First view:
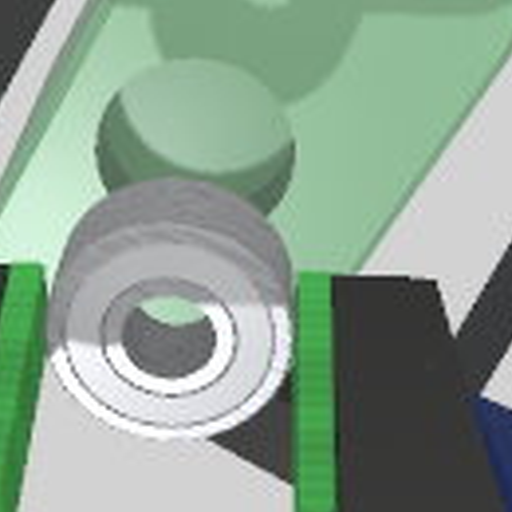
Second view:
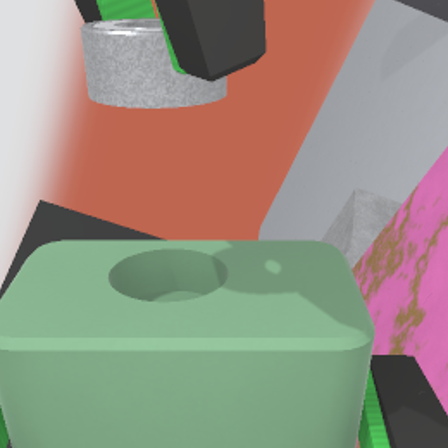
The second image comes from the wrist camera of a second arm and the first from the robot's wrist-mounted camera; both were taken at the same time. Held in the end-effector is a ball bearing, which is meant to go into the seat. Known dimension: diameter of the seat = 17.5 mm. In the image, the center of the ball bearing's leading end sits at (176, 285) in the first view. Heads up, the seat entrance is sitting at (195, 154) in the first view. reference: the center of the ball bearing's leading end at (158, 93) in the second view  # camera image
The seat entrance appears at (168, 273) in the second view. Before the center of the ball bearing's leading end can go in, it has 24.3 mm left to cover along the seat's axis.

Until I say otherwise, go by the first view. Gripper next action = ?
It's lined up and straight, so guide it straight in.
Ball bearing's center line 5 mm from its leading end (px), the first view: (171, 320)
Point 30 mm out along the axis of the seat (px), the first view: (170, 325)
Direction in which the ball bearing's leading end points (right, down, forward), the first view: [0.03, -0.47, 0.88]
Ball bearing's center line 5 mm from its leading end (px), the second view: (155, 48)
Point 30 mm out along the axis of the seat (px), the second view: (155, 41)
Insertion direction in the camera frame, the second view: [0.00, 0.82, 0.57]
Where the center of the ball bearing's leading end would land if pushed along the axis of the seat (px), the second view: (168, 273)
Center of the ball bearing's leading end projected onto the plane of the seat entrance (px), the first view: (195, 154)
